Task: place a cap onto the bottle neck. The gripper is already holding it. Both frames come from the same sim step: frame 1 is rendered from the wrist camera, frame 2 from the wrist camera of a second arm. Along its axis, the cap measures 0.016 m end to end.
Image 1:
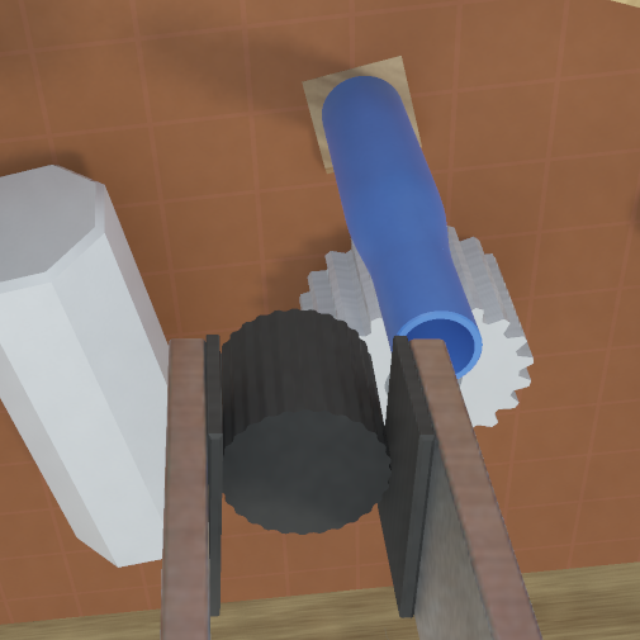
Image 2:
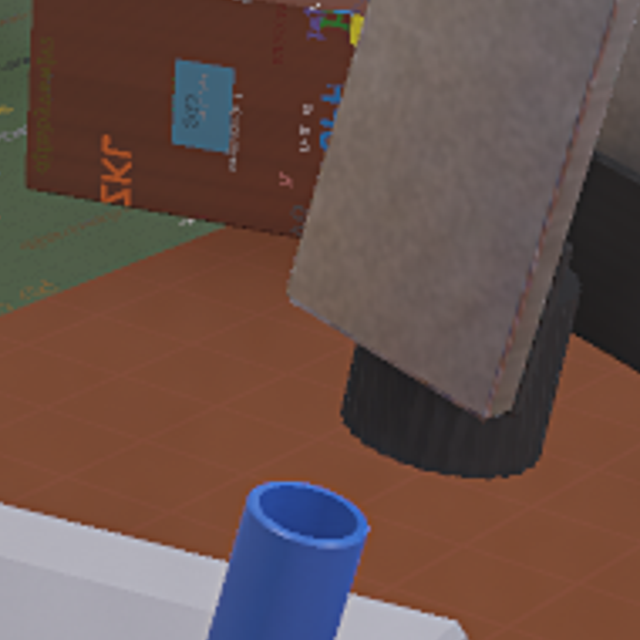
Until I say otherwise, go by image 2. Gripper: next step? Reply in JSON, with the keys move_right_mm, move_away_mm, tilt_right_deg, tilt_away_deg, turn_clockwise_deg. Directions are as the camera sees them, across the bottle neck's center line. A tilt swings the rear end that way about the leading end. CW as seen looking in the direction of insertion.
{"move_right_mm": -8.6, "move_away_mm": -14.2, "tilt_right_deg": 4, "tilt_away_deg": -3, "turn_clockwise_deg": 0}
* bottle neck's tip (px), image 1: (437, 349)
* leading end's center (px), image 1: (293, 370)
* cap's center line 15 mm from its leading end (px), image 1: (303, 470)
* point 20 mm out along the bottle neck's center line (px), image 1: (475, 469)
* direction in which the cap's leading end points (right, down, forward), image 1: [0.02, -0.52, 0.86]
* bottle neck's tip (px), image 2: (308, 512)
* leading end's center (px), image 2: (440, 432)
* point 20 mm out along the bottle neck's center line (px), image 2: (372, 297)
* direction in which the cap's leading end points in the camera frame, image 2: [-0.20, 0.92, 0.35]
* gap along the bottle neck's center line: 3.6 mm
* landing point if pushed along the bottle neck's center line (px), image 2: (429, 468)
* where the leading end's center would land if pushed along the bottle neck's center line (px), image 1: (291, 351)
